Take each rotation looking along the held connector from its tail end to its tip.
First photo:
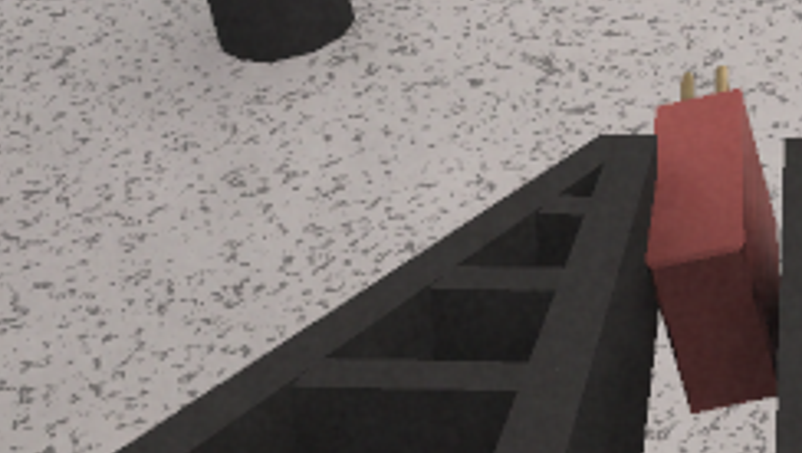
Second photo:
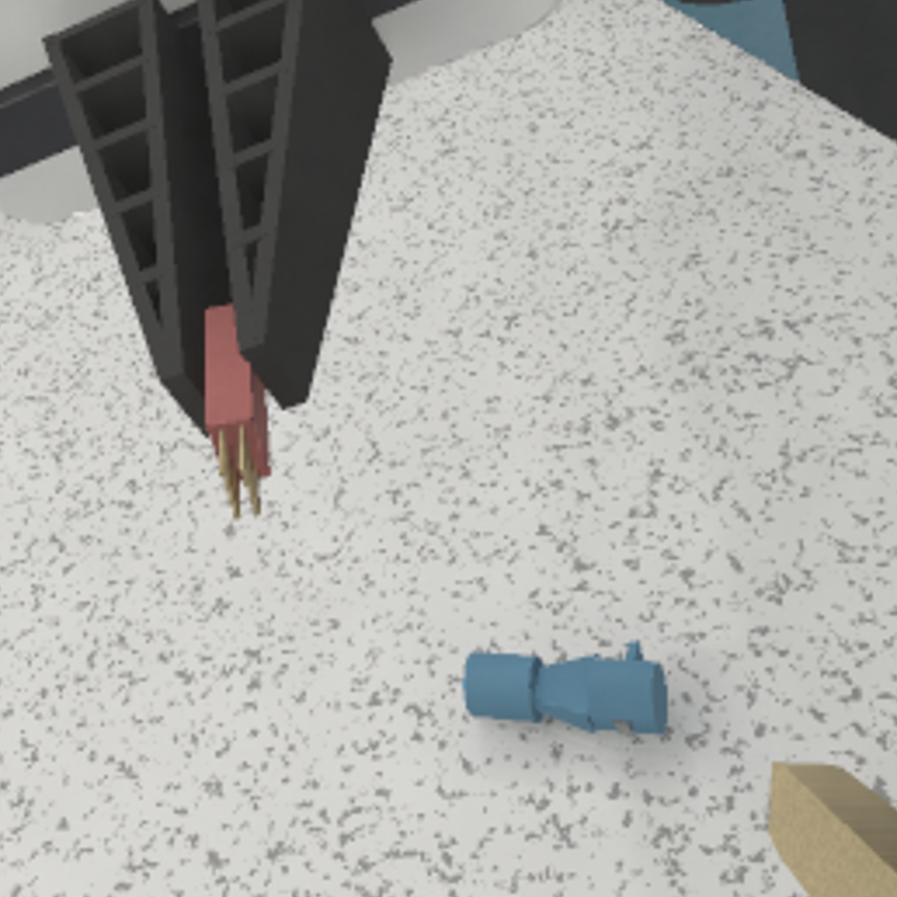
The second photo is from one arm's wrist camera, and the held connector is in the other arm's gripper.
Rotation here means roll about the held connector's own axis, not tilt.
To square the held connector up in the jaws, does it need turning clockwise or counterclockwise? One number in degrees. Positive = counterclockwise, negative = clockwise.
-14.1

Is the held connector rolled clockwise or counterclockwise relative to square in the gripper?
counterclockwise
